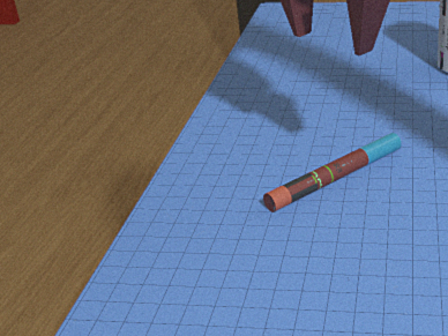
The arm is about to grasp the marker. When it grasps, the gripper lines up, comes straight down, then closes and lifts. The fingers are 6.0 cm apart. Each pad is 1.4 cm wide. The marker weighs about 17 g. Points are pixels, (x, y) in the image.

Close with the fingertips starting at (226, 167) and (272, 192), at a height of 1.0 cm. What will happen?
A finger hits the marker on the way in.
